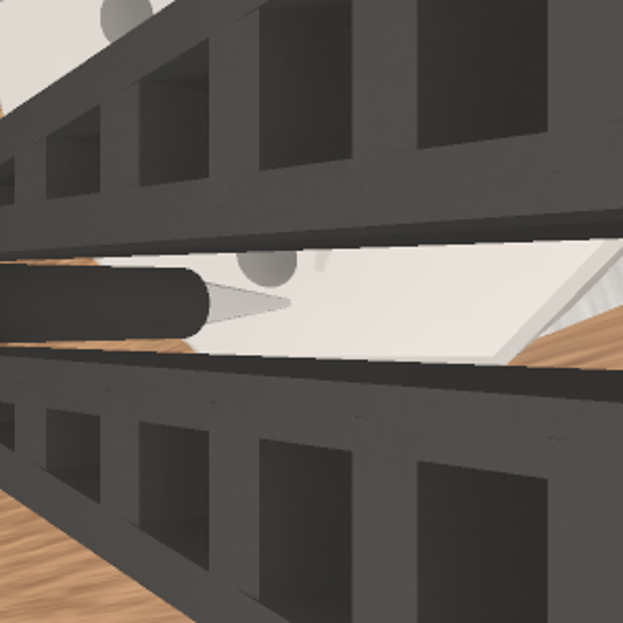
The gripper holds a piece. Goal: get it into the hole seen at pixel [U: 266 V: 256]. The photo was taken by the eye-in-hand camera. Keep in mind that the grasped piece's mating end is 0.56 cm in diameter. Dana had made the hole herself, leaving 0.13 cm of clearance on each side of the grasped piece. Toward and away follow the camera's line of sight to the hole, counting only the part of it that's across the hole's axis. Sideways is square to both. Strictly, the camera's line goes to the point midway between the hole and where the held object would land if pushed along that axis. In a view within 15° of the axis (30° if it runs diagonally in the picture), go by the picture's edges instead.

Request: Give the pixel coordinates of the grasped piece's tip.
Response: (287, 303)
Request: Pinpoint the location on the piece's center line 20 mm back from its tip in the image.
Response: (173, 303)
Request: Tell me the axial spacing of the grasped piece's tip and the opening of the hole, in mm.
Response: 5
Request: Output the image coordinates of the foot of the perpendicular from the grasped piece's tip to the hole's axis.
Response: (246, 265)
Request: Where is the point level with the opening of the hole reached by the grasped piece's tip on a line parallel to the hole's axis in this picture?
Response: (306, 292)
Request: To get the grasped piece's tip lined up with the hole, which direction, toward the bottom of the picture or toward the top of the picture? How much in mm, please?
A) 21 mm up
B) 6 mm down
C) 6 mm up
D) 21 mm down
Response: C
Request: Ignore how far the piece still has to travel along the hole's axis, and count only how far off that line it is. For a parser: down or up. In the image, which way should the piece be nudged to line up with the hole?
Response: up
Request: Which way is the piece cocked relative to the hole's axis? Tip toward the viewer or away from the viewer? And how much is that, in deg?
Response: 1 deg toward
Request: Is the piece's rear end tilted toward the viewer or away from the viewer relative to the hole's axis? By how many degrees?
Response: 1 deg away
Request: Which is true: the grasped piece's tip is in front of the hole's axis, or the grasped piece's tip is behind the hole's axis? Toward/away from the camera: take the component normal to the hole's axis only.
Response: in front
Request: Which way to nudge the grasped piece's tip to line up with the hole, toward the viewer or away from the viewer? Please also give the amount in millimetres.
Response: 2 mm away
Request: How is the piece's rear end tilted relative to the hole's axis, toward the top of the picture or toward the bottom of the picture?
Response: up
